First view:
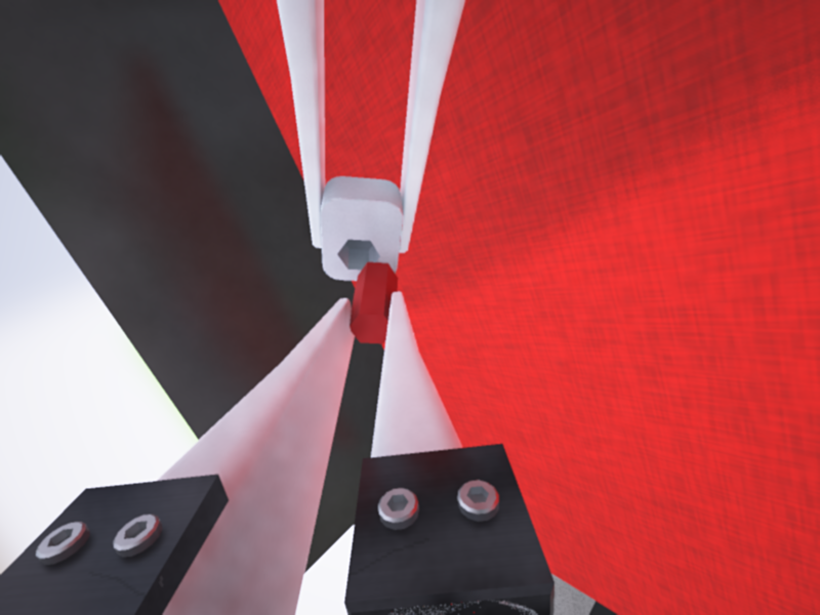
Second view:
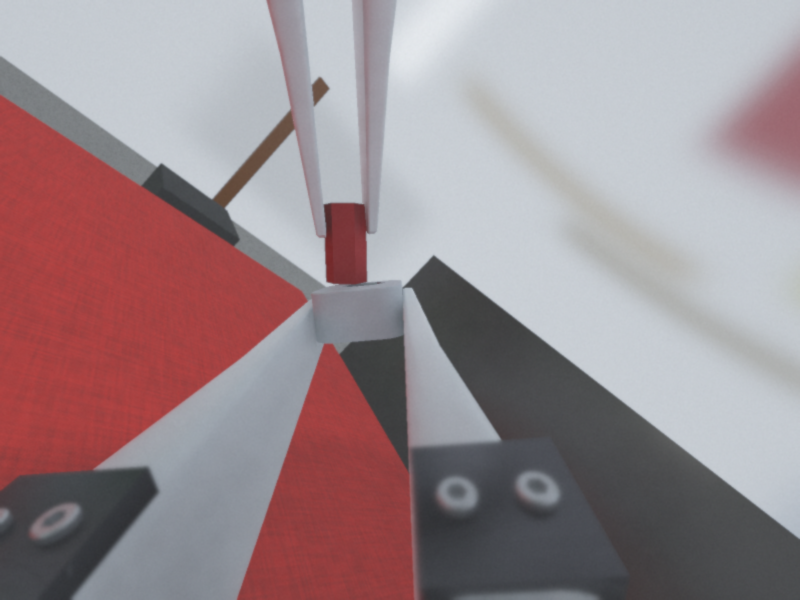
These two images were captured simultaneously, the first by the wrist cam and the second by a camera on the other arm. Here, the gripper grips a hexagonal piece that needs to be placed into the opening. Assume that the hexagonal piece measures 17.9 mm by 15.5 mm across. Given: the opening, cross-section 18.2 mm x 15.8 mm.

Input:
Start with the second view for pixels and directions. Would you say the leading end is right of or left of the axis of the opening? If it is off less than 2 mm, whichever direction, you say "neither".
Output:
left
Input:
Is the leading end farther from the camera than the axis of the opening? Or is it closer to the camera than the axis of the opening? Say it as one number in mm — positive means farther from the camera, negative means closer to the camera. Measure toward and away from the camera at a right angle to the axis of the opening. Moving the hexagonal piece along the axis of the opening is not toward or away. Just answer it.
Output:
+11.6
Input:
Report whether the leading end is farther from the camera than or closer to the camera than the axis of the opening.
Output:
farther
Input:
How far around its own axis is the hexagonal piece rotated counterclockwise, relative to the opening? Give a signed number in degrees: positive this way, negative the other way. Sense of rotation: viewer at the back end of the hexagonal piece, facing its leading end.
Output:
+4
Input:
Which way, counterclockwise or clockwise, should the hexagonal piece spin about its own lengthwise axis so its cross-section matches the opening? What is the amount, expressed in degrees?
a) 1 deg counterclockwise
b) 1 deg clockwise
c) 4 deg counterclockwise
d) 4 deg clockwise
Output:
d
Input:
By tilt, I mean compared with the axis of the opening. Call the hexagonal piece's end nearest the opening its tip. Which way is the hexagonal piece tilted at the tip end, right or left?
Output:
Left
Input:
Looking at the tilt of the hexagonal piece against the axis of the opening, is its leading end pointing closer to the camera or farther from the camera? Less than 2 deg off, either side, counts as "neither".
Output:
farther
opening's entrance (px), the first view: (358,255)
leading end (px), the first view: (377,276)
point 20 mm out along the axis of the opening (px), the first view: (357,287)
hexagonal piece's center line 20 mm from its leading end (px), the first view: (374,307)
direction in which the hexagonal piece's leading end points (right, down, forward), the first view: [0.02, -0.68, 0.73]
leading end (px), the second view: (346,282)
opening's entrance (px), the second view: (364,284)
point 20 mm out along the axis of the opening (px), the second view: (359,234)
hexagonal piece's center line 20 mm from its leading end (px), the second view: (345,235)
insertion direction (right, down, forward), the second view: [0.09, 0.99, 0.13]
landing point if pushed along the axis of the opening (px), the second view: (346,284)
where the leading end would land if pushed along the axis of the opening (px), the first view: (377,275)
